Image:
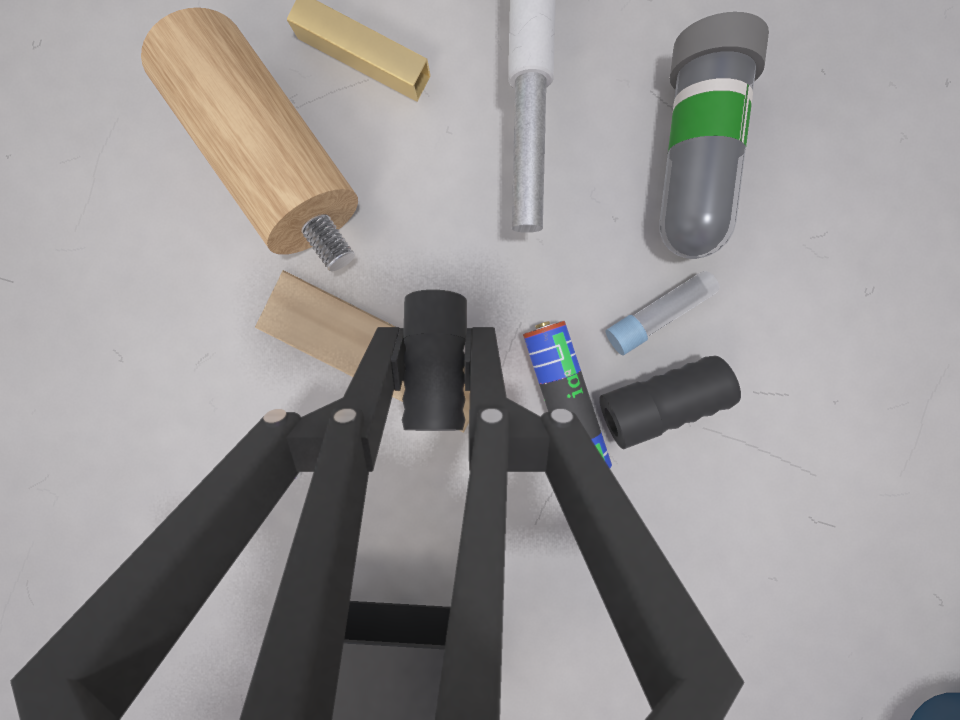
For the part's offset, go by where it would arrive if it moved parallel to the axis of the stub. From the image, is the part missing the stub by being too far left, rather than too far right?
Yes
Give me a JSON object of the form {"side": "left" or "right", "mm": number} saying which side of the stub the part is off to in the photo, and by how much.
{"side": "left", "mm": 26.7}
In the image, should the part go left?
No
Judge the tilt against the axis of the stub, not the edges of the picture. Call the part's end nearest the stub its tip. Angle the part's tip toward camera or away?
toward
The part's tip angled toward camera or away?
away
